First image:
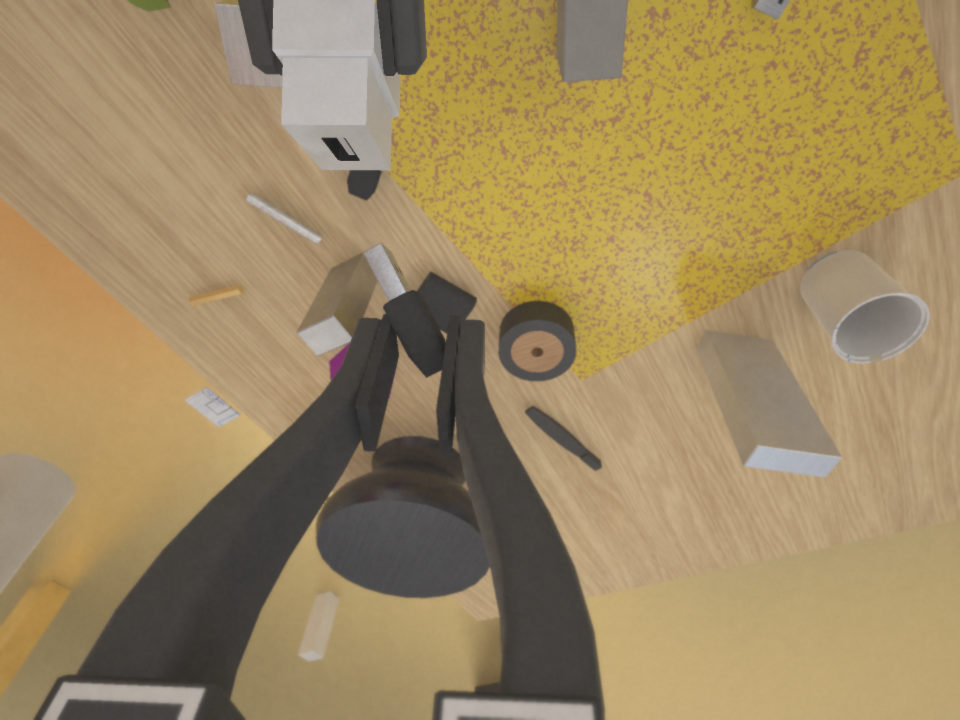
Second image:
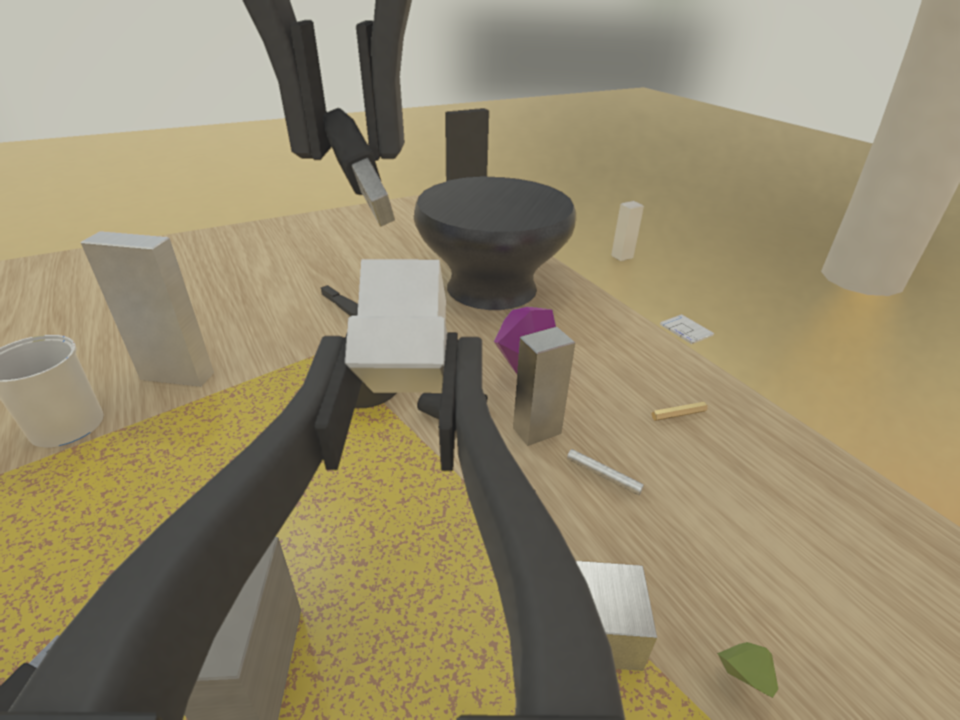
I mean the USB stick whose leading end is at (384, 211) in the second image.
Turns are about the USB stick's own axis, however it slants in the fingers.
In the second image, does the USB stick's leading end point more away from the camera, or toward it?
toward
